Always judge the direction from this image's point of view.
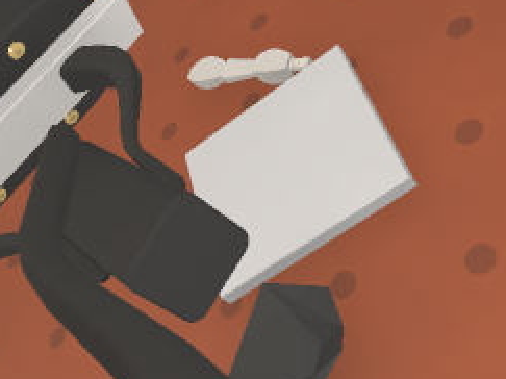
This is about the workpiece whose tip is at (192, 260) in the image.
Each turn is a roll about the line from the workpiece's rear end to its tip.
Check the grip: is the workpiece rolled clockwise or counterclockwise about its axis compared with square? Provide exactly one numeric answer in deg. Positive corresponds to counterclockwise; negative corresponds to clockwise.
9
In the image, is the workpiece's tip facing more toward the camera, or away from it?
toward
